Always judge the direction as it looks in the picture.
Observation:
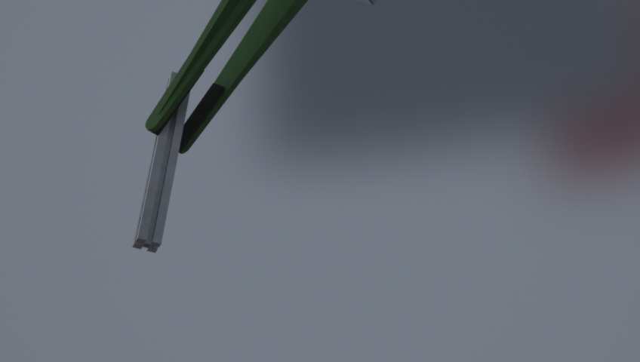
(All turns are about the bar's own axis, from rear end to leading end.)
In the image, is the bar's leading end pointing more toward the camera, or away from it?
toward
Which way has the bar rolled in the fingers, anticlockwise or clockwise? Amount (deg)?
anticlockwise, 31°
